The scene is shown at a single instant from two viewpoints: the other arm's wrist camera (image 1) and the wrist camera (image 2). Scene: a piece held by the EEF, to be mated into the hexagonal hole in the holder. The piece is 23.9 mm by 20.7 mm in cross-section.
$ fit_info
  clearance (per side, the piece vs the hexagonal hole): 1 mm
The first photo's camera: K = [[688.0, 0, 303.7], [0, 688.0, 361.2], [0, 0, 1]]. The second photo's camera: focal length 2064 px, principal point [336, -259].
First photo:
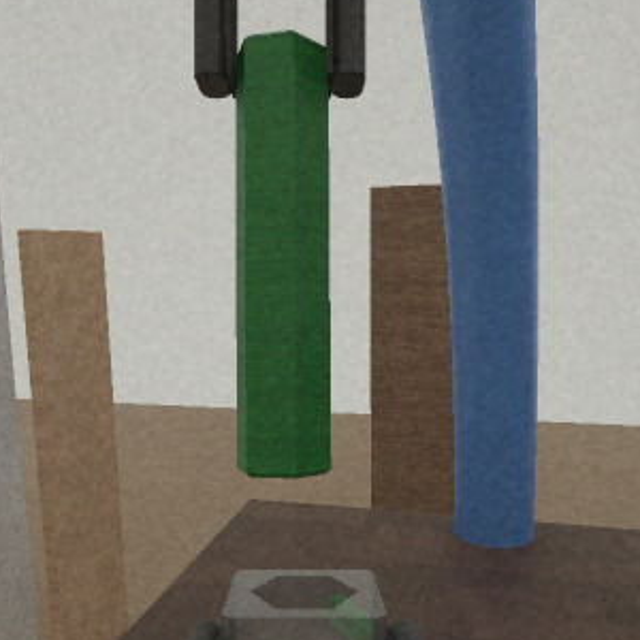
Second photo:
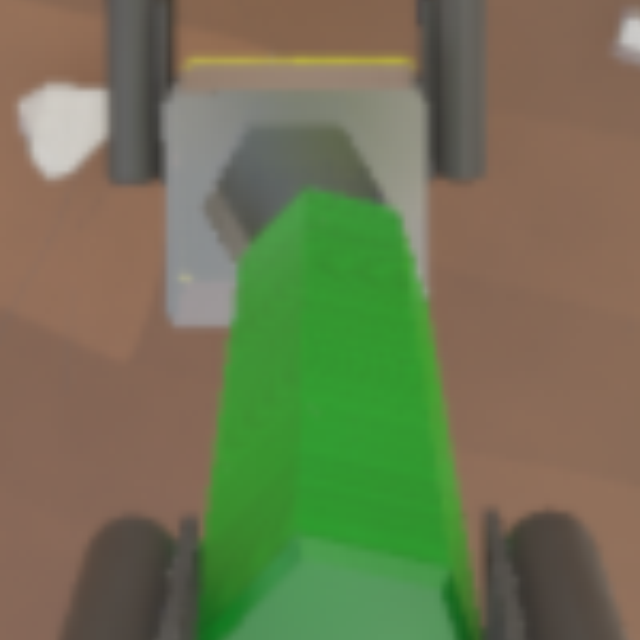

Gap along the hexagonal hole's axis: 2.83 cm
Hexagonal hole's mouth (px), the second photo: [295, 207]
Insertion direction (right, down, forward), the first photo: [0.00, 1.00, 0.01]
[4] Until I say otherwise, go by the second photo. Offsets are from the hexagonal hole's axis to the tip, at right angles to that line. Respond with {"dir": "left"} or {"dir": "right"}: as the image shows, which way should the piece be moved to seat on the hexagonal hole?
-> {"dir": "left"}
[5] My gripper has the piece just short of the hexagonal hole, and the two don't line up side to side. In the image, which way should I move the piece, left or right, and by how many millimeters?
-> Left, 5.1 mm
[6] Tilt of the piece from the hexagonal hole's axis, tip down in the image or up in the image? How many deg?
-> 2.1° up
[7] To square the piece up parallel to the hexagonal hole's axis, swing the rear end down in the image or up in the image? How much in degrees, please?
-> 2.1° up
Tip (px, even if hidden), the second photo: [332, 275]
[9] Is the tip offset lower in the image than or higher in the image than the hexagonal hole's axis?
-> Lower
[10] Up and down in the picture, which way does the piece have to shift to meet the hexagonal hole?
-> Up
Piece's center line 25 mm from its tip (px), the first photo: [282, 370]
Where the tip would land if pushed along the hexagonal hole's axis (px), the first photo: [283, 588]
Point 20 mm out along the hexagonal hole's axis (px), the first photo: [304, 508]
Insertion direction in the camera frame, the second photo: [0.00, 0.00, 1.00]
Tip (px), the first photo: [283, 472]
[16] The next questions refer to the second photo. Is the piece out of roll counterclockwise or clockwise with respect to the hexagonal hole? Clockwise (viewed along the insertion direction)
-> Clockwise
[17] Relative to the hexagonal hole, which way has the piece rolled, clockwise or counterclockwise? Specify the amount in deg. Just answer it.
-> 13.9° clockwise
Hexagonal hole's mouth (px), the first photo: [304, 591]
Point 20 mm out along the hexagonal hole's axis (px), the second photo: [293, 243]
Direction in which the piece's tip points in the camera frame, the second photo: [-0.01, -0.04, 1.00]
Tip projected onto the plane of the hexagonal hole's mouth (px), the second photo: [332, 222]
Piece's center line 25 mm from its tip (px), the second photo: [334, 341]
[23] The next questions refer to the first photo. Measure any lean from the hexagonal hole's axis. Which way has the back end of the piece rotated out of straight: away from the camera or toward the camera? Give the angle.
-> Away from the camera, 2.1°
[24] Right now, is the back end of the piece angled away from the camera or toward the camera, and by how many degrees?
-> Away from the camera, 2.1 degrees
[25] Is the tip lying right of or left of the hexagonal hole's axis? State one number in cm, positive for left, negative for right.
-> 0.51
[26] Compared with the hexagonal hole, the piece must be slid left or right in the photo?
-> Right
